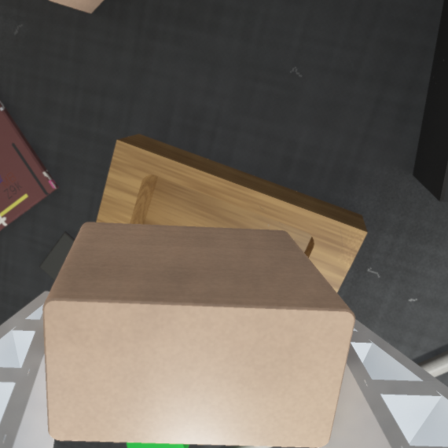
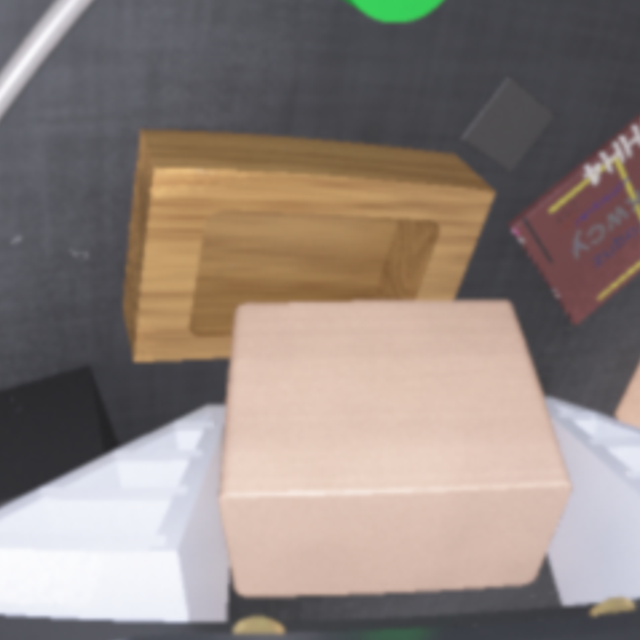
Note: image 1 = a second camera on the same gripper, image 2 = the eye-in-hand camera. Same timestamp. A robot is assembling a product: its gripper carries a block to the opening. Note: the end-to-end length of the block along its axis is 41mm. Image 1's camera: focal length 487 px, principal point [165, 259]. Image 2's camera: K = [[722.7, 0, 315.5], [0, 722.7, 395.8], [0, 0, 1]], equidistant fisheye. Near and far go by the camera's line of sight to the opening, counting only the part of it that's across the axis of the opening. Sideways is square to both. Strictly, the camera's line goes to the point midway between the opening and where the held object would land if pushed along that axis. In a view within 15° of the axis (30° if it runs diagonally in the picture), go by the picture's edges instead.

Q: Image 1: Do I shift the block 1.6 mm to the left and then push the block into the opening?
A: Not yet. That move goes the wrong way. Tilt the block's tail end 18° to the left, pivoting on its leading end. Turn it 14° clockwise, as seen from its tail end. Shift the block 1.6 mm to the right. Then slide it straight in.
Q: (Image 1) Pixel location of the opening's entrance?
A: [211, 250]
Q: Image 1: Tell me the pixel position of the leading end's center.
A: [182, 279]
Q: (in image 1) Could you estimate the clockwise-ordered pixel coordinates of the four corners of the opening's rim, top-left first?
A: [144, 171], [318, 236], [276, 327], [118, 262]
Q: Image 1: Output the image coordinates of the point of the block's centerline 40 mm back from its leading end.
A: [194, 374]
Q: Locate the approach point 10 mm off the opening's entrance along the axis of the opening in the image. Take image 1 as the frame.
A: [204, 261]
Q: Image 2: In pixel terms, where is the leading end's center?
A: [373, 359]
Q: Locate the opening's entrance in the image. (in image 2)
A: [317, 277]
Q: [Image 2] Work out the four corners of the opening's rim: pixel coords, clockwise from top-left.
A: [207, 210], [443, 221], [403, 331], [187, 337]
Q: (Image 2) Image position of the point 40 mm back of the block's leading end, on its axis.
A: [393, 540]
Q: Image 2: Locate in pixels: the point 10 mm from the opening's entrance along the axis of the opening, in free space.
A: [333, 304]
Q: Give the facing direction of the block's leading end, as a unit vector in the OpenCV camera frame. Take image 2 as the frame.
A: [-0.02, -0.70, 0.71]
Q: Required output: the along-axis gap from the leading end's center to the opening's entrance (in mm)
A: 26.7 mm
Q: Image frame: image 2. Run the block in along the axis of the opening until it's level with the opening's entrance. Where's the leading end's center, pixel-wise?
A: [324, 279]
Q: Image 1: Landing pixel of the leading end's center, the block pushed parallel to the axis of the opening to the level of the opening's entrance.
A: [206, 246]
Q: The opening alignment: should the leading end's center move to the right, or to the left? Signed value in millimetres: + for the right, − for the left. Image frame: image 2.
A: -1.2
